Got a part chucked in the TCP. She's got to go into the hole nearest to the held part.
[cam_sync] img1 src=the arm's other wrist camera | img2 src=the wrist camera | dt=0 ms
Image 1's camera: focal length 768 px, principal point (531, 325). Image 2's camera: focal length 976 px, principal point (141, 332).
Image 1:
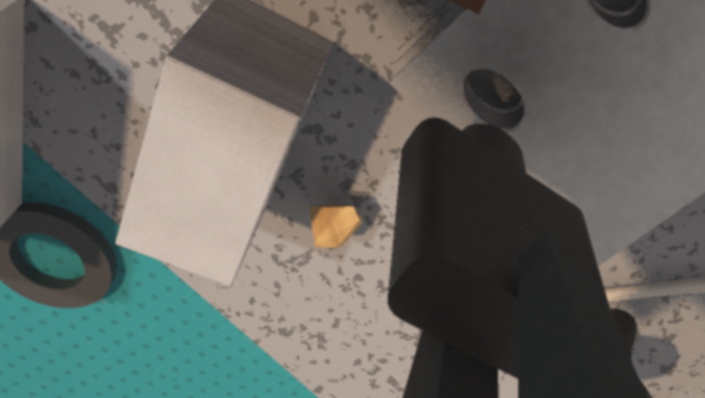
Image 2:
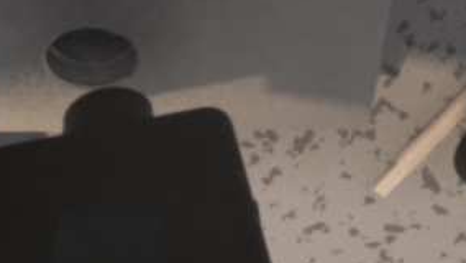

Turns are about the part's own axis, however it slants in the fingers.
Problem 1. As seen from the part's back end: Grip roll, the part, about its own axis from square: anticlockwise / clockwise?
anticlockwise
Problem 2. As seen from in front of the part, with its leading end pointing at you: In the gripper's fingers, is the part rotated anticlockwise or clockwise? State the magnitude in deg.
11° clockwise
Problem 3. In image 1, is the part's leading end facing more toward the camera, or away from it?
away
